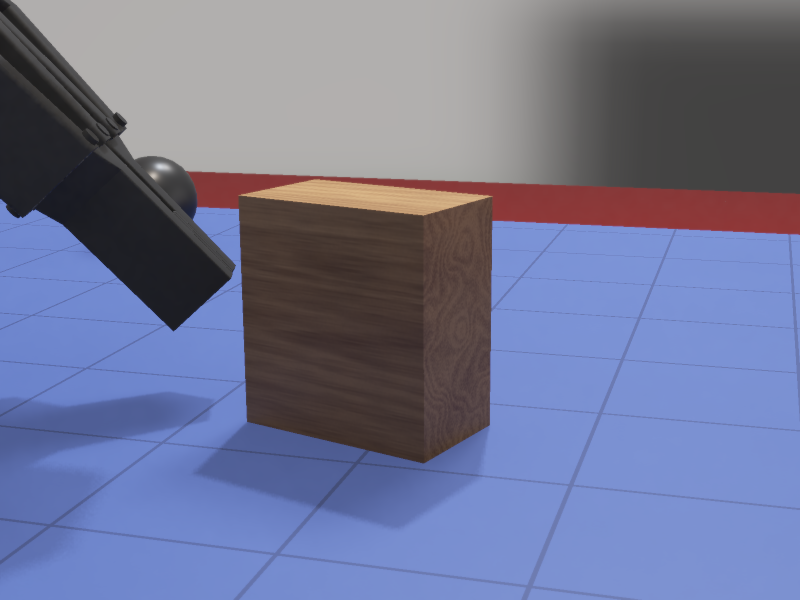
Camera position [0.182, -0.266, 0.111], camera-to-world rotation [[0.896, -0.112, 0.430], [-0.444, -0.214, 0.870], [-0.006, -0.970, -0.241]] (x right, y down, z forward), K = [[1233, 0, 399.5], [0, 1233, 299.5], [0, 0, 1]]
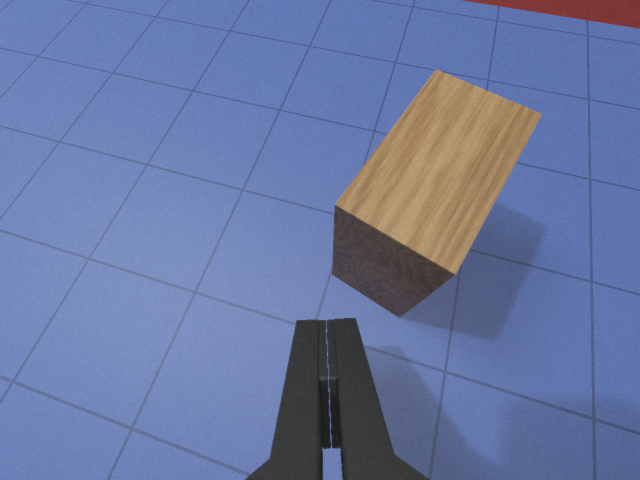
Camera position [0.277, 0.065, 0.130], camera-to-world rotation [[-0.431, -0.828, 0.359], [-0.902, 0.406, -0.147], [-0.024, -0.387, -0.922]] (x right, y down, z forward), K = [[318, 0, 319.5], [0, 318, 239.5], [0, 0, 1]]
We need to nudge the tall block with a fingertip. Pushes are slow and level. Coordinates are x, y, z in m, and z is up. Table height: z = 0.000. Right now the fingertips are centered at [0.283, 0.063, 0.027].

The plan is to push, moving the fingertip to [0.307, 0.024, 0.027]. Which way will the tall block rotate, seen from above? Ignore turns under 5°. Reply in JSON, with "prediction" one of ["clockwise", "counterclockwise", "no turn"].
{"prediction": "no turn"}

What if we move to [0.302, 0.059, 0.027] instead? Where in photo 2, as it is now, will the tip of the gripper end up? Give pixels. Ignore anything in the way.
[310, 291]

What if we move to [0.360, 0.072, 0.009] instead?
[231, 196]

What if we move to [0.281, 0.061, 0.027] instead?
[333, 352]

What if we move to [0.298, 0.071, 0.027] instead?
[283, 314]

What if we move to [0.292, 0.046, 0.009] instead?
[356, 309]
